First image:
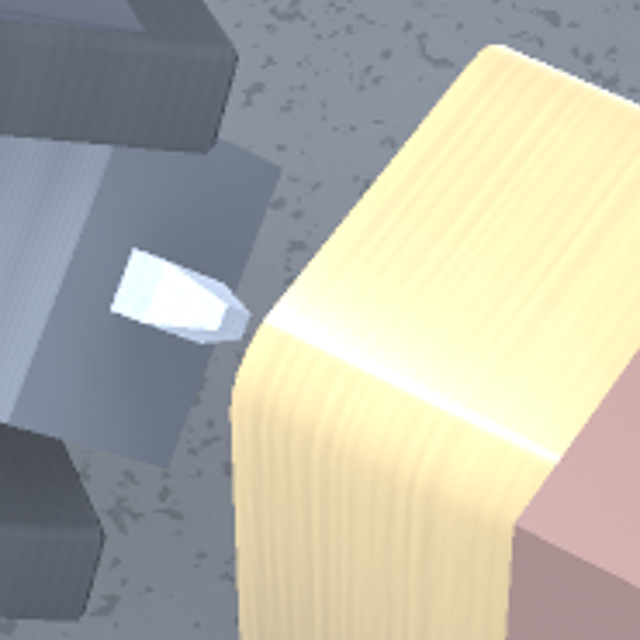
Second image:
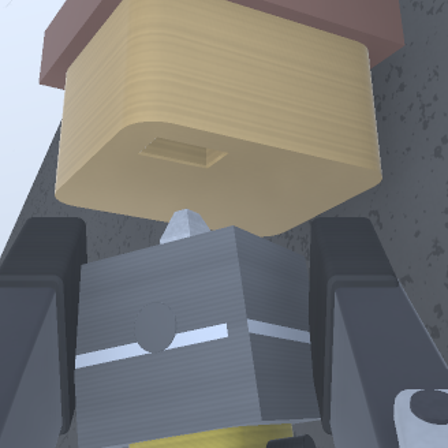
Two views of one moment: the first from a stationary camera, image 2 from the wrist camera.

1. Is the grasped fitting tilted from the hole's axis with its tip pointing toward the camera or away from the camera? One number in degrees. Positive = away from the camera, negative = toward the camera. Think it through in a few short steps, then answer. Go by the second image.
If it were straight, the grasped fitting would be seen about 71° from end-on
It's seen about 74° from end-on
Its tail end leans 74 - 71 = 3° away from the camera, so its tip points toward the camera
=> -3

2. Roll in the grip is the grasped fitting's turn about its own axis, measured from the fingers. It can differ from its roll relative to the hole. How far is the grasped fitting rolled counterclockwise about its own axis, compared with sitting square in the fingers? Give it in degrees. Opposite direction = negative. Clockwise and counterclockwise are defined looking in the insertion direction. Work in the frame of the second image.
26

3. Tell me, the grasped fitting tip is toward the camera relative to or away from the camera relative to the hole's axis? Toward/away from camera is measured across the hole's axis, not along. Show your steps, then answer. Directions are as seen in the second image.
The second image: tip at x=187, y=212, hole at x=183, y=153
The first image: tip at x=234, y=322, hole at x=297, y=379
Let g be the gap along the axis, d the offset away from the second image's camera, and s the offset to the right in the second image
s ≈ 0.7 mm
In the second image it looks 9.3 mm out along the axis: 0.92 g + 0.4 d = 9.3
In the first image it looks 6.3 mm out along the axis: 0.95 g - 0.27 d - 0.17 s = 6.3
Solving: g = 8.1 mm, d = 4.7 mm
=> Away

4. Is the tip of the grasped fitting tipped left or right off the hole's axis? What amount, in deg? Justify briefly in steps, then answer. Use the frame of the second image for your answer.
Tip at x=187, y=212
30 mm back along its center line: x=211, y=416
If it were straight, that would be at x=184, y=417
The difference has a component of 27.8 px right
At about 7.09 px/mm, that's 27.8 / 7.09 = 3.9 mm
Its tail end leans asin(3.9 / 30) = 7° that way, so its tip points left
=> Left, 7°

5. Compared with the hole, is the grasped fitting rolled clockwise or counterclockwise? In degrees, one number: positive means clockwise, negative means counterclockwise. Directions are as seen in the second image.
35

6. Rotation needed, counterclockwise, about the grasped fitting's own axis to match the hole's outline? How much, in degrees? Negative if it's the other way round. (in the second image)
35
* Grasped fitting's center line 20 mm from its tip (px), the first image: x=27, y=242
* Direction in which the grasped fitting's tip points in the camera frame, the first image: [0.80, 0.29, -0.53]
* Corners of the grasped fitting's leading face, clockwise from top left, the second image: x=174, y=211, x=186, y=208, x=199, y=213, x=187, y=217
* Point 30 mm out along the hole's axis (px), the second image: x=179, y=350
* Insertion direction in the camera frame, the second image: [0.00, -0.87, 0.49]
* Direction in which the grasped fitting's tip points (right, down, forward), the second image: [-0.13, -0.89, 0.43]
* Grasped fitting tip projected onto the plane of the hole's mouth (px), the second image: x=187, y=165
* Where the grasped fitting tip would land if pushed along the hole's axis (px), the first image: x=324, y=366
